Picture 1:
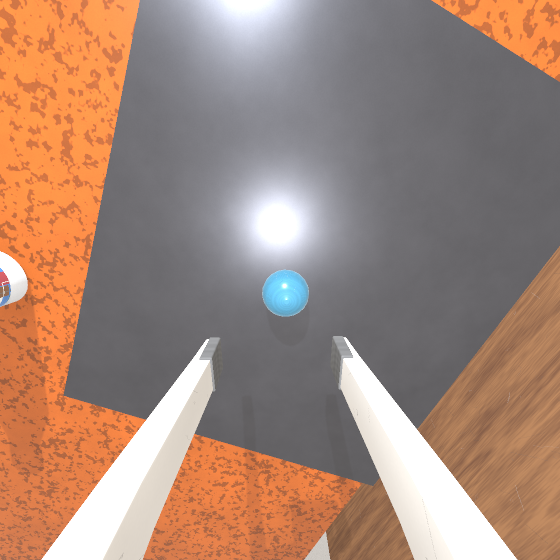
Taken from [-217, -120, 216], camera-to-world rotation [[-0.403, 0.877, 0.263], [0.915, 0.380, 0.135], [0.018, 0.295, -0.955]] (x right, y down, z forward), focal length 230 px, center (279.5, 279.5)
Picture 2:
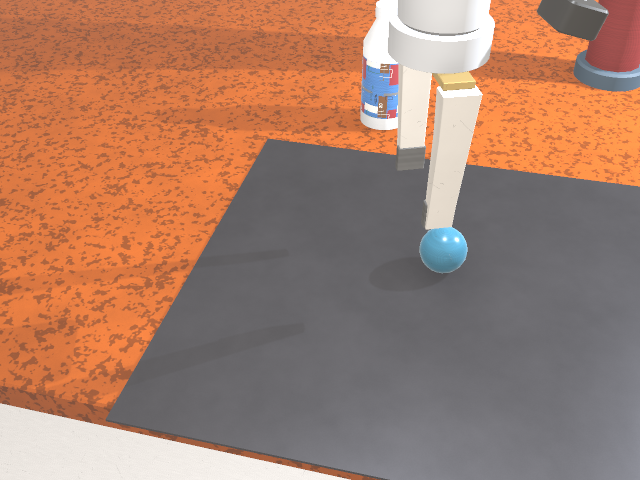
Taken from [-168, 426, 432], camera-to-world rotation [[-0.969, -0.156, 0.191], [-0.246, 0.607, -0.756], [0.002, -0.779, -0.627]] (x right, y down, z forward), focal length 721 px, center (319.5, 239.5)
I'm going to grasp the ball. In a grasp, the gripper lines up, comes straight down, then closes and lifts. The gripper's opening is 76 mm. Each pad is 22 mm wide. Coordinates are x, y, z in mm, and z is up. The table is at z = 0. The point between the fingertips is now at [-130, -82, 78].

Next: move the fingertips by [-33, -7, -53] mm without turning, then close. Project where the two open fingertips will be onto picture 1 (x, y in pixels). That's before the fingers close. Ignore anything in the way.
[240, 283] and [327, 283]

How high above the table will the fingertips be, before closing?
25 mm

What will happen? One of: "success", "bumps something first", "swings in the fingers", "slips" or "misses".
success
